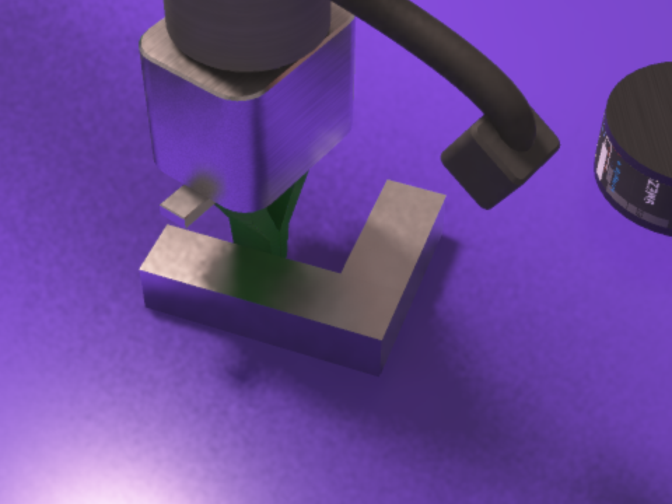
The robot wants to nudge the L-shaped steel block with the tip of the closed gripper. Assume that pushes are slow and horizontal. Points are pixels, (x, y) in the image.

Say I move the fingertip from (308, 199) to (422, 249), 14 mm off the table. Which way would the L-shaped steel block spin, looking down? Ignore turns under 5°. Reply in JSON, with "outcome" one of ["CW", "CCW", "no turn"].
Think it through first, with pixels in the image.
In the image, it goes mostly right.
The center of mass is at (316, 282).
The push's line passes above the center of mass.
Pushing right, above the center of mass, turns it clockwise.
Answer: {"outcome": "CW"}
